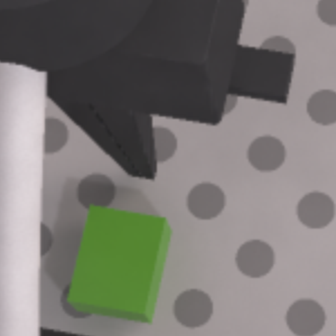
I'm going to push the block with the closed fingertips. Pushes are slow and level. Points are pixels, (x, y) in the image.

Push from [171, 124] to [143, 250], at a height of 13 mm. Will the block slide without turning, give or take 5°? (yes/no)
no
